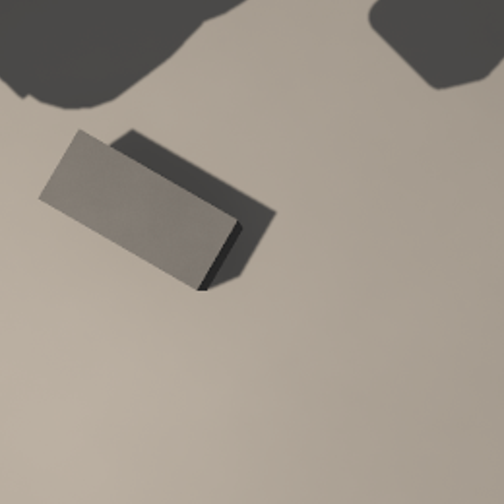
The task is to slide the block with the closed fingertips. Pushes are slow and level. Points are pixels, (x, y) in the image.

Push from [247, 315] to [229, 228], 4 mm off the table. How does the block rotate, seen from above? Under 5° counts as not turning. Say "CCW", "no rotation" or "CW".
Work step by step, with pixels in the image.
In the image, it goes mostly up.
The center of mass is at [147, 214]. Projected to the push's height, it's at [153, 218].
The push's line passes right of the center of mass.
Pushing up, right of the center of mass, turns it counterclockwise.
Answer: CCW
